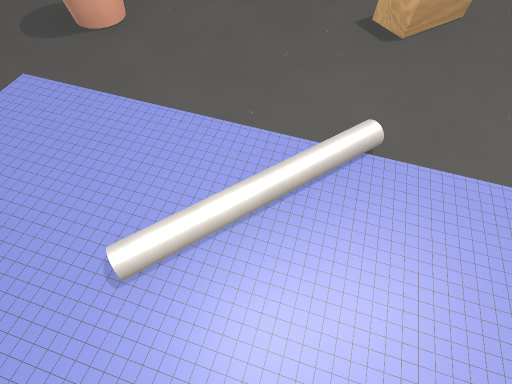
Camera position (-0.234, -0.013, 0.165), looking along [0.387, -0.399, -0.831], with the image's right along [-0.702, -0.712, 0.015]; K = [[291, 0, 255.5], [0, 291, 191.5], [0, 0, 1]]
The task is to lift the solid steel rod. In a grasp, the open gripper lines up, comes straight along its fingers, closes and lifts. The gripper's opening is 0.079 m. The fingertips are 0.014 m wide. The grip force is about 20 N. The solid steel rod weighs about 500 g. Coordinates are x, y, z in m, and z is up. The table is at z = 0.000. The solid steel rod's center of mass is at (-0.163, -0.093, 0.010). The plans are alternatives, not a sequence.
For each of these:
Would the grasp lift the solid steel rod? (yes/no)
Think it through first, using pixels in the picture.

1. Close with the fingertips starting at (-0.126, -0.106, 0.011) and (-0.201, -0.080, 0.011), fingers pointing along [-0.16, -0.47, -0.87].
Open fingertips: (239, 146) and (294, 239)
Their height above the table: 0.011 m
Way in: clear.
The fingers overlap it by 0.014 m from their tips.
Width at the pads: 0.020 m
Once gripped, the pads press on it about 10° from head-on.
Weight: about 500 g
Center of mass: (264, 187)
The pads can hold that.
Answer: yes

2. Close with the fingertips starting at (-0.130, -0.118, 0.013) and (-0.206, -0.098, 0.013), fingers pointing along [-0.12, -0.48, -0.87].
Open fingertips: (254, 138) and (322, 223)
Their height above the table: 0.013 m
Way in: clear.
The fingers overlap it by 0.012 m from their tips.
Width at the pads: 0.020 m
Once gripped, the pads press on it head-on.
Weight: about 500 g
Center of mass: (264, 187)
The pads can hold that.
Answer: yes

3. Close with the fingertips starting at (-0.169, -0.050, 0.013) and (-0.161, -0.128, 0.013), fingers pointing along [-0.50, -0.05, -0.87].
Open fingertips: (217, 235) and (297, 155)
Their height above the table: 0.013 m
Way in: a finger hits the solid steel rod at (202, 219).
Answer: no

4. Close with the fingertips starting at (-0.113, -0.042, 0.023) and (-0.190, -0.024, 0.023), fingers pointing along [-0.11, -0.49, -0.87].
Open fingertips: (146, 176) and (204, 289)
Their height above the table: 0.023 m
Way in: clear.
The fingers overlap it by 0.001 m from their tips.
They meet a corner or a slope.
That's too steep for friction to hold.
Answer: no

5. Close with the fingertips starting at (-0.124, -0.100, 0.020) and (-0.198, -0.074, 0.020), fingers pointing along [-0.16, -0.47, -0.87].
Open fingertips: (229, 139) and (285, 236)
Their height above the table: 0.020 m
Way in: clear.
The fingers overlap it by 0.005 m from their tips.
They meet a corner or a slope.
That's too steep for friction to hold.
Answer: no

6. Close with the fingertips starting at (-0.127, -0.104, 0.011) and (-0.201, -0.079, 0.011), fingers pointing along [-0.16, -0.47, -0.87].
Open fingertips: (238, 147) and (293, 240)
Their height above the table: 0.011 m
Way in: clear.
The fingers overlap it by 0.015 m from their tips.
Width at the pads: 0.020 m
Once gripped, the pads press on it about 10° from head-on.
Weight: about 500 g
Center of mass: (264, 187)
The pads can hold that.
Answer: yes

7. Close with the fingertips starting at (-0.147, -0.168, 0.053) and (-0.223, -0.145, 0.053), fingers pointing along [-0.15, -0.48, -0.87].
Open fingertips: (329, 70) and (419, 152)
Their height above the table: 0.053 m
Way in: clear.
Between the pads: nothing. They close 0.033 m short of it.
Answer: no

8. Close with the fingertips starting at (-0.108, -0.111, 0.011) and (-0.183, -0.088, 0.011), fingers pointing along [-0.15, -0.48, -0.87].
Open fingertips: (227, 129) and (281, 211)
Their height above the table: 0.011 m
Way in: clear.
The fingers overlap it by 0.015 m from their tips.
Width at the pads: 0.020 m
Once gripped, the pads press on it head-on.
Weight: about 500 g
Center of mass: (264, 187)
The pads can hold that.
Answer: yes
